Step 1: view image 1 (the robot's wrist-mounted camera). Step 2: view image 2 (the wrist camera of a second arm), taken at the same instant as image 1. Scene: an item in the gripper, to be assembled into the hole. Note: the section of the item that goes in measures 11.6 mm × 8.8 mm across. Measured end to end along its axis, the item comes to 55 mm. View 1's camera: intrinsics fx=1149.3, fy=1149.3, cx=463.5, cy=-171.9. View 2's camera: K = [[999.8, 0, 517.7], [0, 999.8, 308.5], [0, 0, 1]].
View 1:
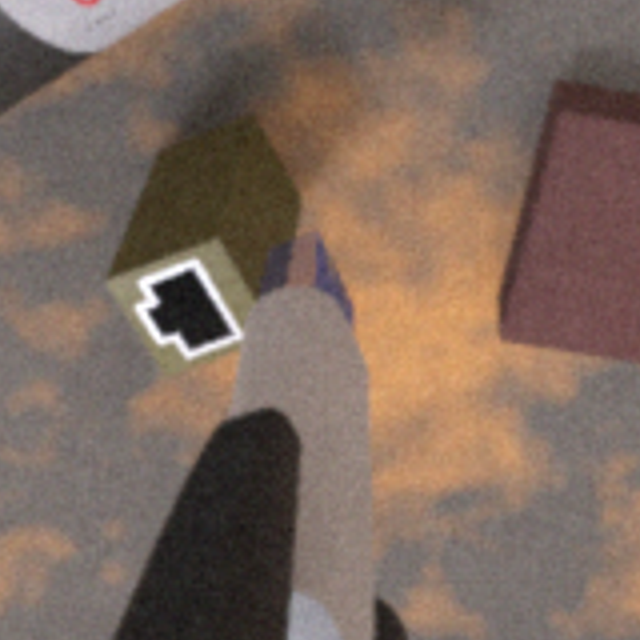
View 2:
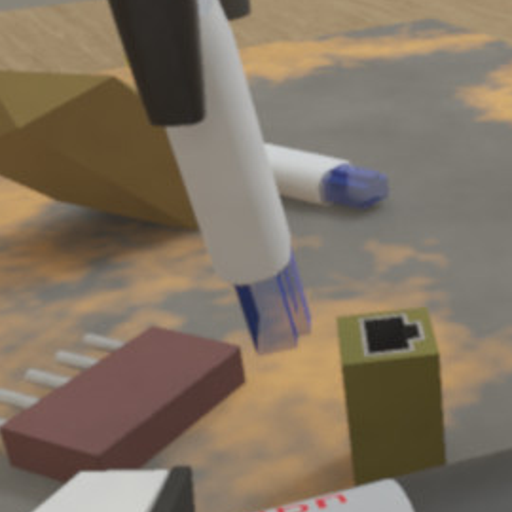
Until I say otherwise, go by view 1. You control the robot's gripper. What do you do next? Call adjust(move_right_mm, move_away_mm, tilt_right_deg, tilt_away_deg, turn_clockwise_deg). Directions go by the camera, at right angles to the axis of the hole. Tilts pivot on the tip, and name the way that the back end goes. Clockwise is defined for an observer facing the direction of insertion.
adjust(-13.9, 10.9, -3, 8, -2)
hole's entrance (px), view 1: (191, 309)
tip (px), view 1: (311, 276)
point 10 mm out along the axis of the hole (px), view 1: (174, 368)
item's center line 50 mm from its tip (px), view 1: (290, 617)
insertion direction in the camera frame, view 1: [-0.02, -0.31, 0.95]
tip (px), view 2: (278, 332)
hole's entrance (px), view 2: (386, 334)
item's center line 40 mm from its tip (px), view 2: (208, 109)
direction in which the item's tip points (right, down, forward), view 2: [0.12, 0.82, 0.57]
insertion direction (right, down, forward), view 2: [0.01, 0.88, 0.47]
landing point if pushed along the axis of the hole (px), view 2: (280, 347)
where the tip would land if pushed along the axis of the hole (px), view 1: (314, 261)

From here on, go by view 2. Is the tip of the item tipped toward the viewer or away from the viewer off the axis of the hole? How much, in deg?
away, 5°

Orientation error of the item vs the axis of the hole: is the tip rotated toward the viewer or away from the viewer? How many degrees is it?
away, 5°

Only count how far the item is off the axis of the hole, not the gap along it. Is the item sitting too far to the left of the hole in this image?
Yes
